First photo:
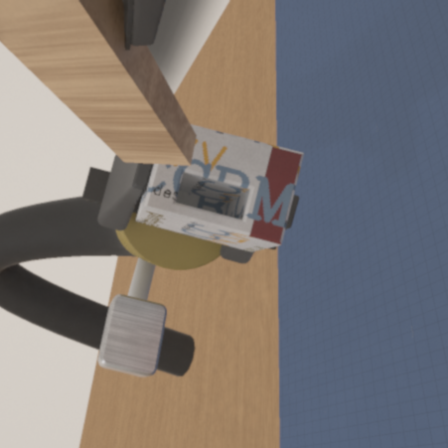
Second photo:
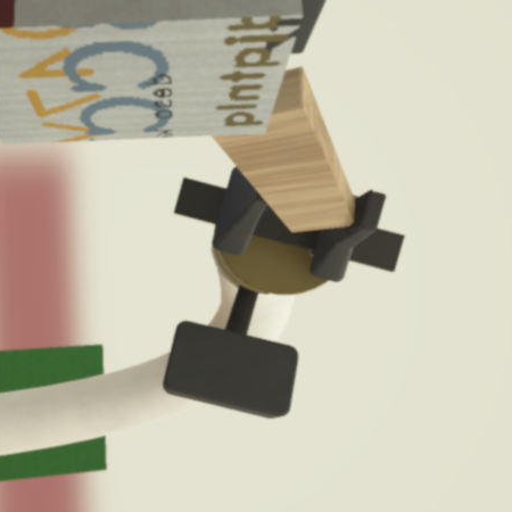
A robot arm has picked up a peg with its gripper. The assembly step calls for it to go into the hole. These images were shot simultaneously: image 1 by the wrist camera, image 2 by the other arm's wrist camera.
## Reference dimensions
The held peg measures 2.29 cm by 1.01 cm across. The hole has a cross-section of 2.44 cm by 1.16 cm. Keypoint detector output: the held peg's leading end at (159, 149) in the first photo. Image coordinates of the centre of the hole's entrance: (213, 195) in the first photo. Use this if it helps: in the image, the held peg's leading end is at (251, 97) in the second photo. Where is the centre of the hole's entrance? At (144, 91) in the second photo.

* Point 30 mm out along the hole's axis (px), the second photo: (151, 159)
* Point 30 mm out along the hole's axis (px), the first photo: (239, 174)
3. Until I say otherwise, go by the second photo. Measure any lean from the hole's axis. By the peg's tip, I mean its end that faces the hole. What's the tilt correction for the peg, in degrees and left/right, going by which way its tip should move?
25° right
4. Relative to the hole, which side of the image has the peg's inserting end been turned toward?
Left
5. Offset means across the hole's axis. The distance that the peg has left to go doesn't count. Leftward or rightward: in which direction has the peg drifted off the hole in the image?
Rightward
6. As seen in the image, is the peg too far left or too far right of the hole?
Too far right
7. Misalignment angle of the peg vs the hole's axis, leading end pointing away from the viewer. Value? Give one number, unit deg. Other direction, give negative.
-3
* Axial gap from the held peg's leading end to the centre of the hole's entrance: 14.1 mm
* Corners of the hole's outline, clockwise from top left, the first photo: (184, 171), (251, 188), (243, 219), (175, 201)
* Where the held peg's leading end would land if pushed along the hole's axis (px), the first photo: (154, 161)
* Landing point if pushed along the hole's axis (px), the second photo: (260, 57)
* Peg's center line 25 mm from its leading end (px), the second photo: (279, 144)
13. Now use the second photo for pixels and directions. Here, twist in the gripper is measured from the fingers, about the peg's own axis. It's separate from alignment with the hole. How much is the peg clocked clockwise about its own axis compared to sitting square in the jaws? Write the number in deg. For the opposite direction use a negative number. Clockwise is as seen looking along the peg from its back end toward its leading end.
+16
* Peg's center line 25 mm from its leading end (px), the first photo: (133, 117)
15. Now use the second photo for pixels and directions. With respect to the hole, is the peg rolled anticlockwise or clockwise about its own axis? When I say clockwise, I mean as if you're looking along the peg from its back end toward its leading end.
Anticlockwise
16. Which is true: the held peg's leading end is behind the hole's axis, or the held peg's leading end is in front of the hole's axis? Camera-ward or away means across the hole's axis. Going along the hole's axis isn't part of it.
Behind
